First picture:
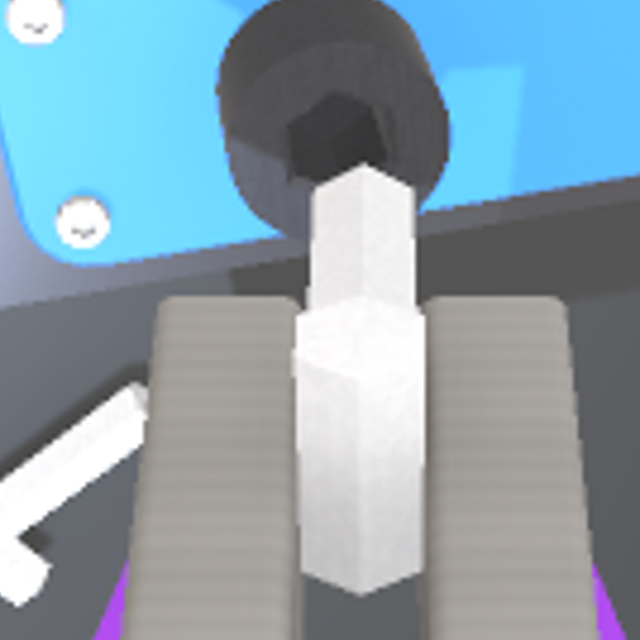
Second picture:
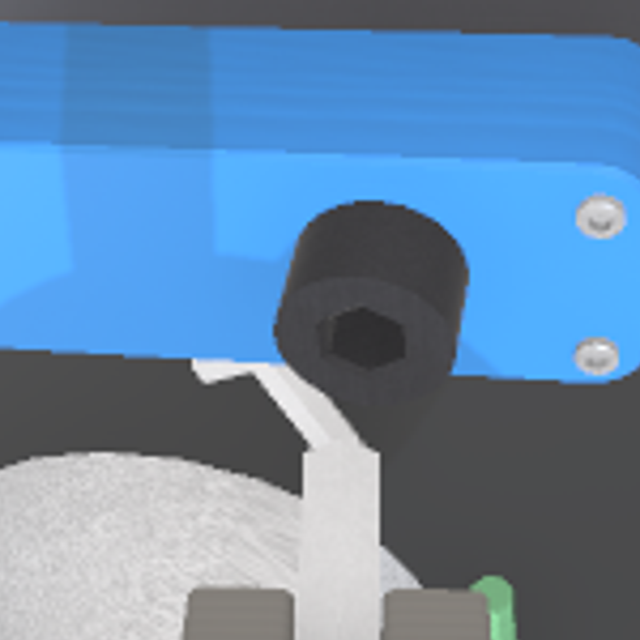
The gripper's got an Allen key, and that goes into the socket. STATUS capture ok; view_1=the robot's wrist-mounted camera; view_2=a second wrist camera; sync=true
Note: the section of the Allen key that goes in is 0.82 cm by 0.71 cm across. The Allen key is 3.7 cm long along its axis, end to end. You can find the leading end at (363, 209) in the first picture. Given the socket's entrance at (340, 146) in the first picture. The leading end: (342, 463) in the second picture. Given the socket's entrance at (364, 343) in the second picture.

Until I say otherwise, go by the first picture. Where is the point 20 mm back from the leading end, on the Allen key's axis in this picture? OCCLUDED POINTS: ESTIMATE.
(362, 369)

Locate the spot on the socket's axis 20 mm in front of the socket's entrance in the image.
(379, 277)

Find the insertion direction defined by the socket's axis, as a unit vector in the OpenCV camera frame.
[-0.15, -0.57, 0.81]

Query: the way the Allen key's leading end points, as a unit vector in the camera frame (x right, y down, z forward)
[0.00, -0.59, 0.81]

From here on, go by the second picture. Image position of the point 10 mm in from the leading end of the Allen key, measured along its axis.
(340, 548)

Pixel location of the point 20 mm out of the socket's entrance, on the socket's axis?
(328, 502)

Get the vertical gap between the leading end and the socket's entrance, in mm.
13.7

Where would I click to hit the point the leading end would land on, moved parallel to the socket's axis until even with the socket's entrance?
(365, 357)

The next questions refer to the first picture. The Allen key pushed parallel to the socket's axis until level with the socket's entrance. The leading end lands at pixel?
(337, 124)

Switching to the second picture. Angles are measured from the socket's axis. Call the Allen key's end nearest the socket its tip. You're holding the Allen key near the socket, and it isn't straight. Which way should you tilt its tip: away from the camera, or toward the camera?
toward

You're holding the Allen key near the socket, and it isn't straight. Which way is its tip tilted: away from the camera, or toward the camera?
away

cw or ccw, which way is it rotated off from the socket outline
cw

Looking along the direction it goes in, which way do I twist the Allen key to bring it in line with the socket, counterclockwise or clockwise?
Twist it 6° counterclockwise.

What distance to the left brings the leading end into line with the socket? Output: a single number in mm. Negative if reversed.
+0.5

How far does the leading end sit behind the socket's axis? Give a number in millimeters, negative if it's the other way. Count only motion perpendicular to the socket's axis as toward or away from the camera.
+2.0

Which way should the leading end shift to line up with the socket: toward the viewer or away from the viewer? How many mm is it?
2.0 mm toward

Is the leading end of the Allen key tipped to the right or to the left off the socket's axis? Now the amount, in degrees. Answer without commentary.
9° left

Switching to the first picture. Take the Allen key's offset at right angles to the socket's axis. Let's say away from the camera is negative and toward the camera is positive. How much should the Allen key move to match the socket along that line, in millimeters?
-2.0 mm

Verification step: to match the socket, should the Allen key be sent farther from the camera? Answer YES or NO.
YES
